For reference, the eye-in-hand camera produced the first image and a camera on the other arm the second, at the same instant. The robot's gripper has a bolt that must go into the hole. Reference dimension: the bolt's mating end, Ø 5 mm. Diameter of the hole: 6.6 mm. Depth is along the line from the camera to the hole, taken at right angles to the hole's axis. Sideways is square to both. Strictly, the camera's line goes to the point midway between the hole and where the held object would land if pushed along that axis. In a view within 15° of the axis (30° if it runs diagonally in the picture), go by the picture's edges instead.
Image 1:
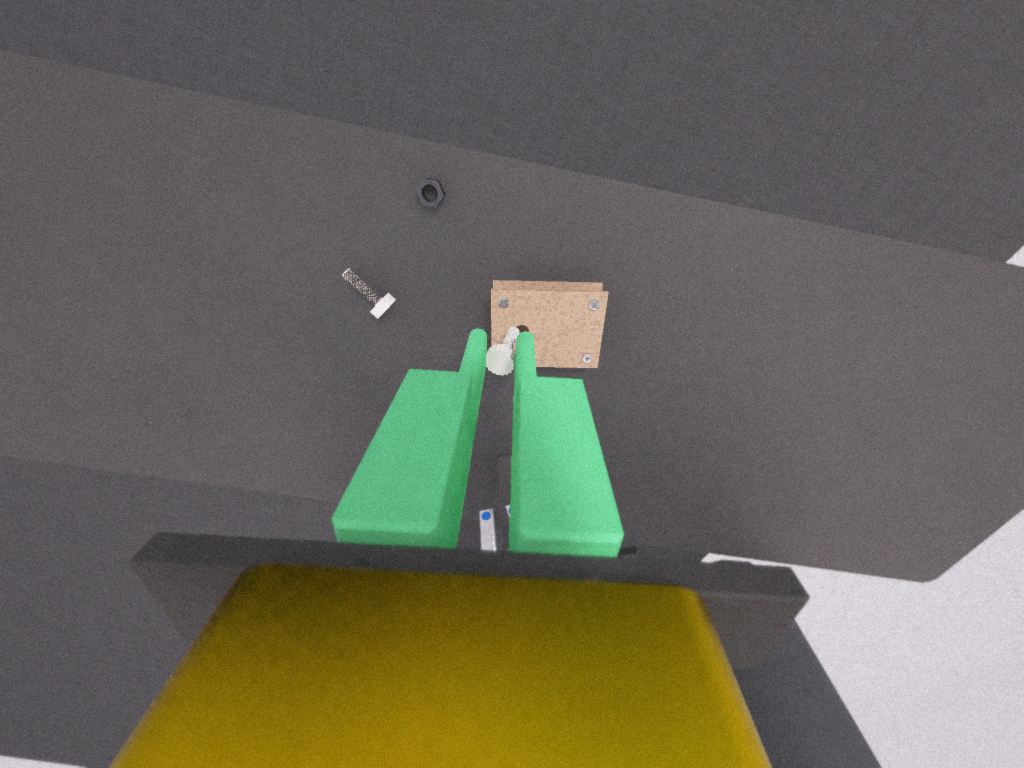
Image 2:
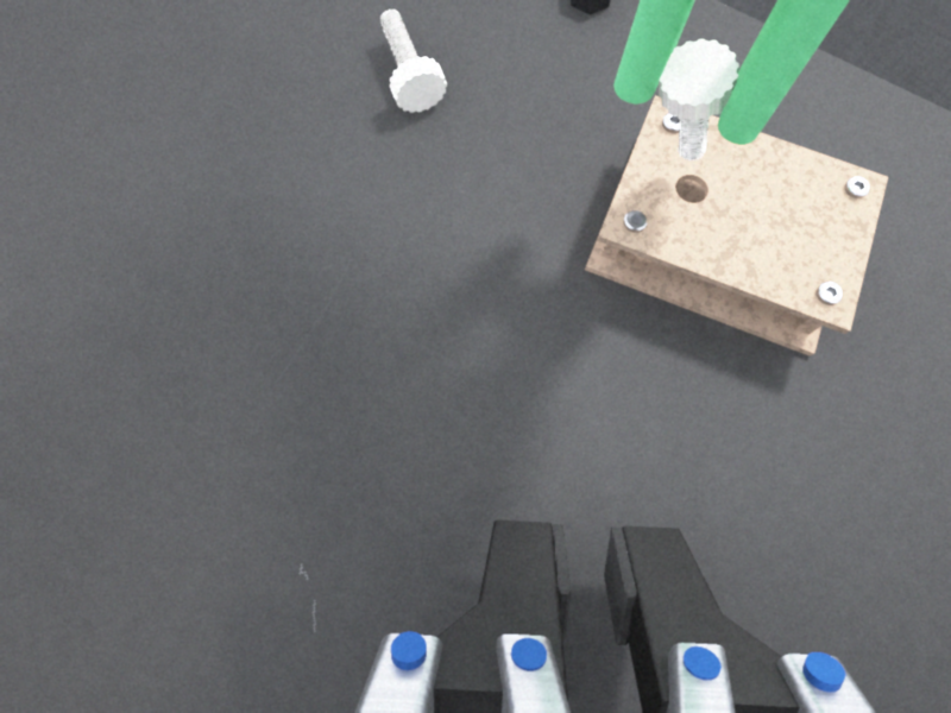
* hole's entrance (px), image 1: (521, 331)
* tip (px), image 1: (514, 331)
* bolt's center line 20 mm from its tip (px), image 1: (500, 359)
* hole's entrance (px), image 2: (691, 188)
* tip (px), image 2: (691, 149)
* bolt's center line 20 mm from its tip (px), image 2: (697, 82)
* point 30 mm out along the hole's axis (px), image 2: (757, 78)
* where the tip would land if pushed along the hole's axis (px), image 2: (679, 171)
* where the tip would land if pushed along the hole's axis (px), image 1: (514, 325)
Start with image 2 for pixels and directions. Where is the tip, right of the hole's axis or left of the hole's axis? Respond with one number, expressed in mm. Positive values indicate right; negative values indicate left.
-3.7
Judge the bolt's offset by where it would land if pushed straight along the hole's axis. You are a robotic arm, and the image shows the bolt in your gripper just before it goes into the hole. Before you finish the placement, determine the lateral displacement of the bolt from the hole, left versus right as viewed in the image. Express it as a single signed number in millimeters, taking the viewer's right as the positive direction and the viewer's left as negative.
-3.7 mm
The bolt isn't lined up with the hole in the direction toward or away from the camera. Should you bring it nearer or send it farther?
Nearer
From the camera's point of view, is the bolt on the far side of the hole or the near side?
The far side
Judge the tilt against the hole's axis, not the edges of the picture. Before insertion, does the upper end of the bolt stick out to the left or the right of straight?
left
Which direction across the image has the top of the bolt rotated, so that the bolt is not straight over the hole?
Left
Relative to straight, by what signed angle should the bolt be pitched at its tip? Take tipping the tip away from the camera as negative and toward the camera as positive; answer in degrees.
+12°
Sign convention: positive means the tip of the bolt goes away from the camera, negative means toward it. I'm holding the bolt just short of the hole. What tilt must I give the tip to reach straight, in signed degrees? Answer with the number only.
-12
